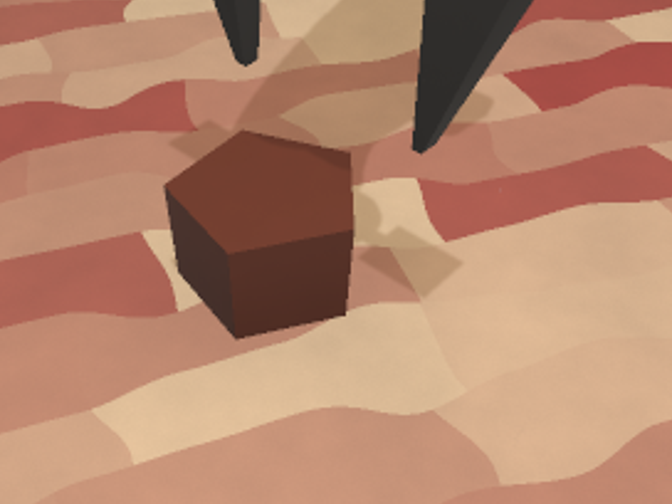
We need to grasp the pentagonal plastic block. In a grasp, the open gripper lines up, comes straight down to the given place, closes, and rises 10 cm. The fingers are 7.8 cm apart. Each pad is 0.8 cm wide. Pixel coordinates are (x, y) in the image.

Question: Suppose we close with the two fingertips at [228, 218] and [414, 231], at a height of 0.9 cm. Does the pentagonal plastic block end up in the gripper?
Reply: No.
